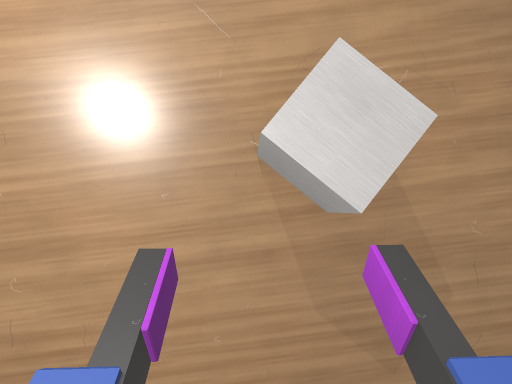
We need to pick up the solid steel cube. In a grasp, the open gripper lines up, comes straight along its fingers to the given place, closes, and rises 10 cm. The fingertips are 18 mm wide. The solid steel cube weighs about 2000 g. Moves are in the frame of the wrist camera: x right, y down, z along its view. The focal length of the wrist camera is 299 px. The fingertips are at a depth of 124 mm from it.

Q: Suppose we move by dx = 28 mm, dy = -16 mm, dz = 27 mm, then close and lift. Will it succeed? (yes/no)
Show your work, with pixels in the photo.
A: Open fingertips: [246, 218] and [402, 216]
Their height above the table: 57 mm
Way in: clear.
The fingers overlap it by 4 mm from their tips.
They meet a corner or a slope.
That's too steep for friction to hold.
Answer: no
